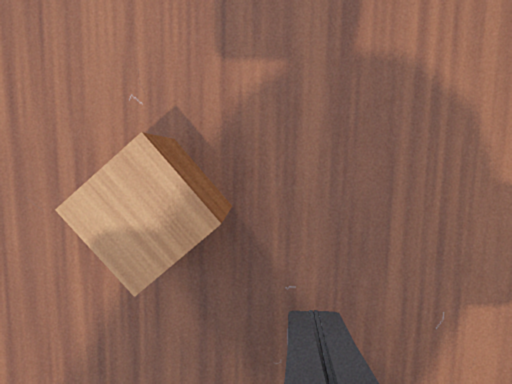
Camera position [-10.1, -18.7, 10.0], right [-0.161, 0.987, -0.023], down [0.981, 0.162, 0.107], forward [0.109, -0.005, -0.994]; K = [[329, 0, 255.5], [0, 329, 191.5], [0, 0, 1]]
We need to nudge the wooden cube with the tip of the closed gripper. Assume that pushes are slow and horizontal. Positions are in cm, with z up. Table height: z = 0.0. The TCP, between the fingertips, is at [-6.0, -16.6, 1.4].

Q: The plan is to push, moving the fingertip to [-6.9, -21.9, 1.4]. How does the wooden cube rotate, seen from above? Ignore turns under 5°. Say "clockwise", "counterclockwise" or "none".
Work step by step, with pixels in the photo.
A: The push goes from [312, 316] to [128, 256].
In the photo, it goes mostly left.
The center of mass is at [156, 207].
The push's line passes below the center of mass.
Pushing left, below the center of mass, turns it clockwise.
Answer: clockwise
